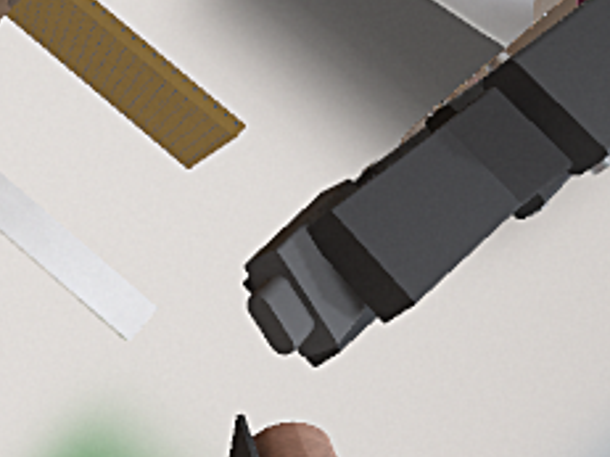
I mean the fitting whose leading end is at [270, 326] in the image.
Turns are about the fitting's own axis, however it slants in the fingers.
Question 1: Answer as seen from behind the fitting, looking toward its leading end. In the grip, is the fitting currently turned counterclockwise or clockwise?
counterclockwise
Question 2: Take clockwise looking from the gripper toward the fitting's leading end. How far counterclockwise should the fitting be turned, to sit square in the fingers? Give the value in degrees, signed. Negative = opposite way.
-13.2
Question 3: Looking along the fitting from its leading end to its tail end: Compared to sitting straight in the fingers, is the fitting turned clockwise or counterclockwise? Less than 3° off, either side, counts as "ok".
clockwise
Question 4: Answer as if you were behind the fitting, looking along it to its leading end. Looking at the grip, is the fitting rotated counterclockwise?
yes
